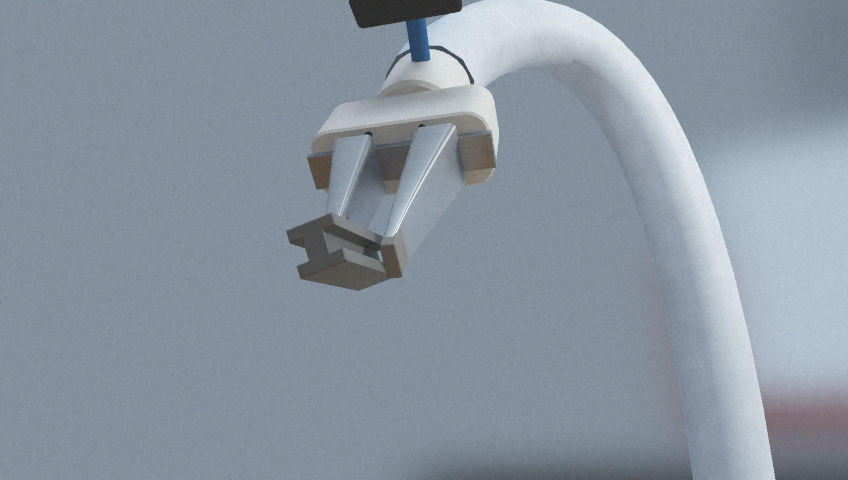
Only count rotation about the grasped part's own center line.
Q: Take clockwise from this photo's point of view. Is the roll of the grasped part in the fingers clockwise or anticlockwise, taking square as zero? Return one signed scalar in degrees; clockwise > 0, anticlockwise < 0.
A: -15
